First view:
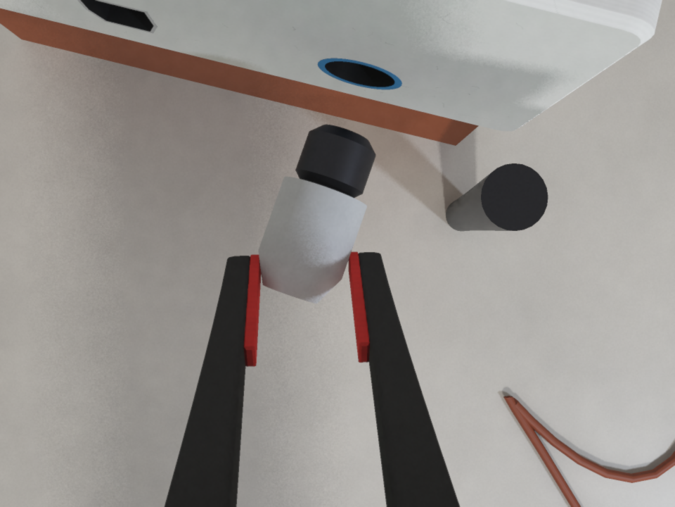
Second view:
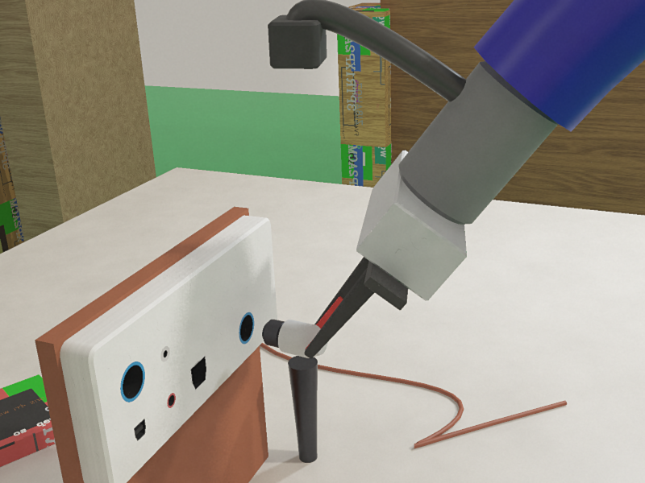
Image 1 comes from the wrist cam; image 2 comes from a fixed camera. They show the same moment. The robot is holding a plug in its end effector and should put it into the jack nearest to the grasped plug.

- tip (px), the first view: (345, 134)
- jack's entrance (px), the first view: (359, 74)
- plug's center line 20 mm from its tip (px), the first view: (316, 217)
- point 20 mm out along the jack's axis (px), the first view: (339, 159)
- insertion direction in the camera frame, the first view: [0.23, -0.97, 0.02]
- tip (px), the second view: (267, 331)
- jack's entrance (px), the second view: (246, 328)
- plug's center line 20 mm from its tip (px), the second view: (295, 337)
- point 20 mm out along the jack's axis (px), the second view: (276, 333)
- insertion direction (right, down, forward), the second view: [-0.92, -0.11, 0.38]
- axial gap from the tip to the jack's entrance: 14.0 mm
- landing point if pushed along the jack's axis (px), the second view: (246, 327)
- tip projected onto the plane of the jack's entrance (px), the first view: (360, 74)
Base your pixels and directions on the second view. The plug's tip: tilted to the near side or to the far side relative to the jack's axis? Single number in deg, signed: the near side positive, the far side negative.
-5
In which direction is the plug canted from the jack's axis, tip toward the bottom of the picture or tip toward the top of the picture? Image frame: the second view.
up
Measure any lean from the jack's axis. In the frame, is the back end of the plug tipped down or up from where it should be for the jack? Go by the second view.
down
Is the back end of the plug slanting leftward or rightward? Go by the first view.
It slants leftward.
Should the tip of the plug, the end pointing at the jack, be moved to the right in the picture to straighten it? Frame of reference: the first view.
No
